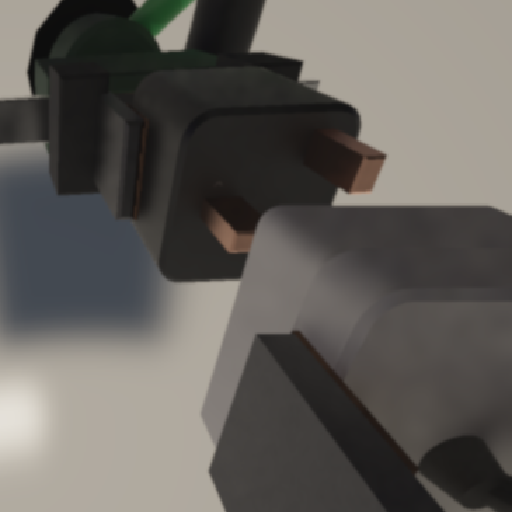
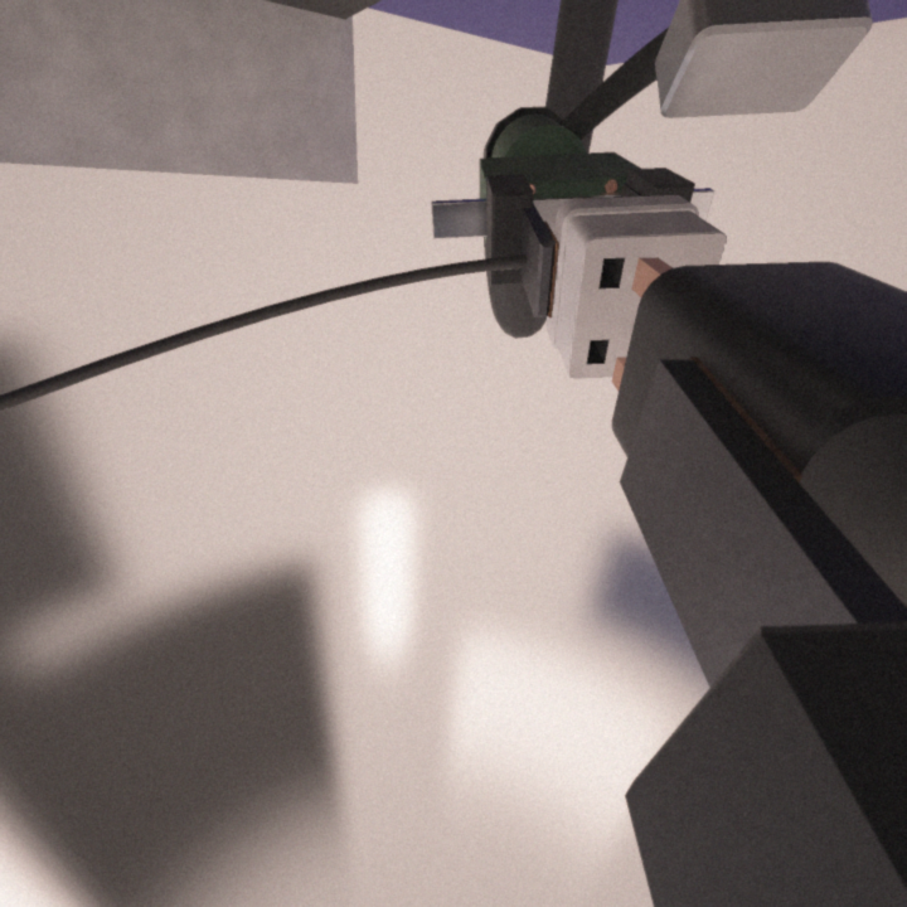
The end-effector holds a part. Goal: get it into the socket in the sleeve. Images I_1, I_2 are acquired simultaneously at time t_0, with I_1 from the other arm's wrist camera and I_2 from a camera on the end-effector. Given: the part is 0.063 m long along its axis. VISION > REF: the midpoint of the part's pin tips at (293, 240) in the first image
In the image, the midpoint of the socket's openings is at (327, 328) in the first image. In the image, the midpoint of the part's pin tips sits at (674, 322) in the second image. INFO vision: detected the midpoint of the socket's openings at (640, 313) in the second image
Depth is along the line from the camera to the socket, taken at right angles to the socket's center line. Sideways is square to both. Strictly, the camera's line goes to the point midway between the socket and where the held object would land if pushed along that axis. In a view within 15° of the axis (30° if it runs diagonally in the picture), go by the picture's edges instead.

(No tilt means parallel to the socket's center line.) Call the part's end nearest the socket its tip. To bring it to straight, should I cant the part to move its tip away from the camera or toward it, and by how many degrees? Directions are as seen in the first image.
Tip toward the camera, 4°
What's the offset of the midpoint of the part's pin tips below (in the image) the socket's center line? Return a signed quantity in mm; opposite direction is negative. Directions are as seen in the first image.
-6.1
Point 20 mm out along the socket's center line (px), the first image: (279, 278)
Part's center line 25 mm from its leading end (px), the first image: (243, 194)
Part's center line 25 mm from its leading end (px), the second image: (733, 376)
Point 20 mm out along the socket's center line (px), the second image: (666, 349)
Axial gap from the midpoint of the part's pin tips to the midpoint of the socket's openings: 20.7 mm
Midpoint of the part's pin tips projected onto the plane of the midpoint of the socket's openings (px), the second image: (644, 286)
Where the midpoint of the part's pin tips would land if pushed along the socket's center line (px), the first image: (348, 287)
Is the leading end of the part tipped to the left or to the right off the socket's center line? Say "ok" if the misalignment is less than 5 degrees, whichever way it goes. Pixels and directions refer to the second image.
ok
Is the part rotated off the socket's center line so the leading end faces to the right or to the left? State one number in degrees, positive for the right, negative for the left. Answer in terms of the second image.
-4
